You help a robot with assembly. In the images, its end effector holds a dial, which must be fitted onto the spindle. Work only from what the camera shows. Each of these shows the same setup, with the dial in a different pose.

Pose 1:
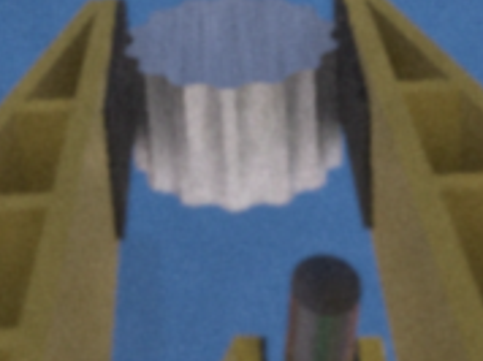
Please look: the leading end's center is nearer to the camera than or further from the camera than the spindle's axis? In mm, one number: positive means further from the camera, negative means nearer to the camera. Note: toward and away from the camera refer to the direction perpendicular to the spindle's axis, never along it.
4.7

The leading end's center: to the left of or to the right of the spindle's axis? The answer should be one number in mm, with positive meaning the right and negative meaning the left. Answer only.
-10.7

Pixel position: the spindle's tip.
(326, 284)

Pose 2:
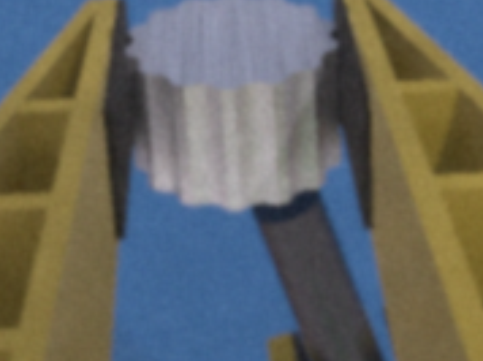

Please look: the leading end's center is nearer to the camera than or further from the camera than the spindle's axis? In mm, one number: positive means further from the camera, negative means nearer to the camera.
-1.9

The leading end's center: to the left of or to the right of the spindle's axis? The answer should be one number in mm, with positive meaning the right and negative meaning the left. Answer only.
-2.9

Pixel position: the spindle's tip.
(285, 200)

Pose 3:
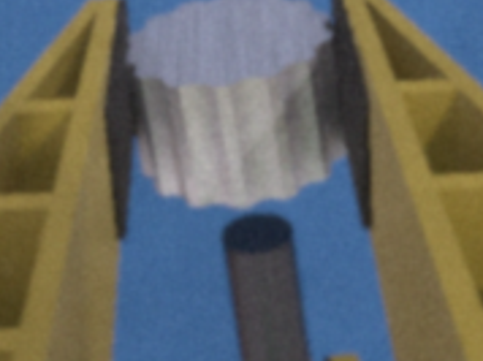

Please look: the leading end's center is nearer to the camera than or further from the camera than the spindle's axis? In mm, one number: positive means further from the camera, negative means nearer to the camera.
0.1

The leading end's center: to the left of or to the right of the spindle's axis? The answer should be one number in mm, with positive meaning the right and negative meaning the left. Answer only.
-0.1

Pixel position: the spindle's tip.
(257, 233)

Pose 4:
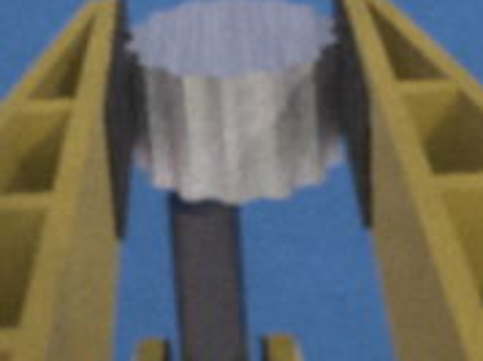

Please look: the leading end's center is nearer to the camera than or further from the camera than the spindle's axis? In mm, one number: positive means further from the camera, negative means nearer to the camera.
-1.4

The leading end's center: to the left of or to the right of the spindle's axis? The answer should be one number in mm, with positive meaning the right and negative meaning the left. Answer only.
4.2

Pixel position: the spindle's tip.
(202, 197)

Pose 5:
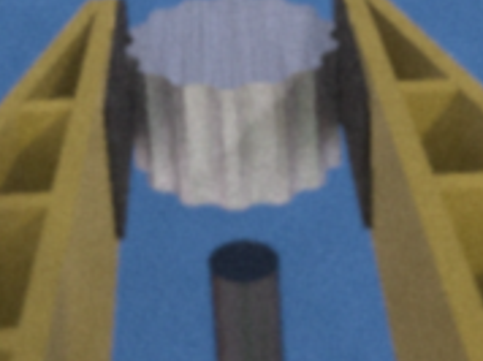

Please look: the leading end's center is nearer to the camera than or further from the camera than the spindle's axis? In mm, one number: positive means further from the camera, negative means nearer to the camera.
-0.1

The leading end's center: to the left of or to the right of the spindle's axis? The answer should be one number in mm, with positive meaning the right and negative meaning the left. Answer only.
0.1

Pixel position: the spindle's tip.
(243, 260)

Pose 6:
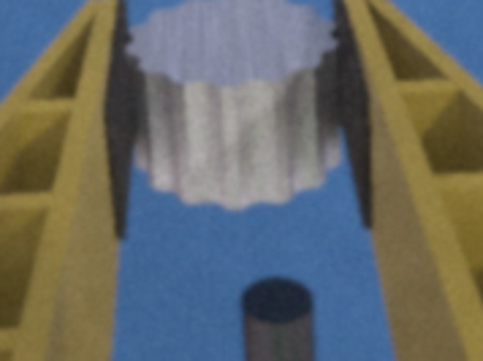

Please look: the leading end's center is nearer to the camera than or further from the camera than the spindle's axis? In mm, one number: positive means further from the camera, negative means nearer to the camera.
3.7

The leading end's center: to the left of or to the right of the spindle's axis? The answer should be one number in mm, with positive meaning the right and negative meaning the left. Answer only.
-3.3

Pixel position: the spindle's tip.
(276, 300)

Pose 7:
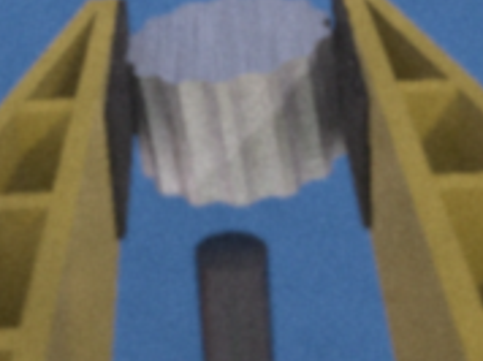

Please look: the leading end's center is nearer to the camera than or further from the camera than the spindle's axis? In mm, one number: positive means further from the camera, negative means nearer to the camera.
3.7

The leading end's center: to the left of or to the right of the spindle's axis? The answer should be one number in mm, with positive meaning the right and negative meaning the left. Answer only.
2.2

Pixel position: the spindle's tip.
(231, 251)

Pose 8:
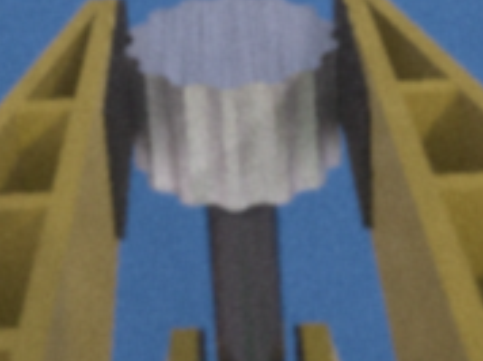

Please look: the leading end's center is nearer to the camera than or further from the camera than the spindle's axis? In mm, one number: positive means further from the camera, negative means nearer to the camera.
0.0

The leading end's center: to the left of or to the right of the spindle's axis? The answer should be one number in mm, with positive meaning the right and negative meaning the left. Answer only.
0.0

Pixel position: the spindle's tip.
(240, 197)
